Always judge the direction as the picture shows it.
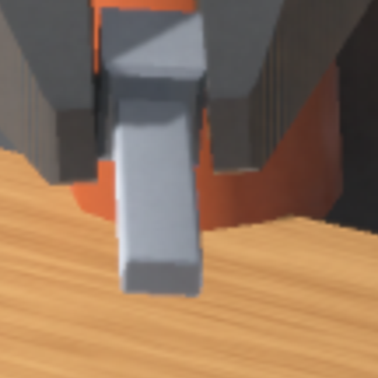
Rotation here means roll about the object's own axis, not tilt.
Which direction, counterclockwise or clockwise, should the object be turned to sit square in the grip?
counterclockwise
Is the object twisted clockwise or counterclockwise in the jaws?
clockwise
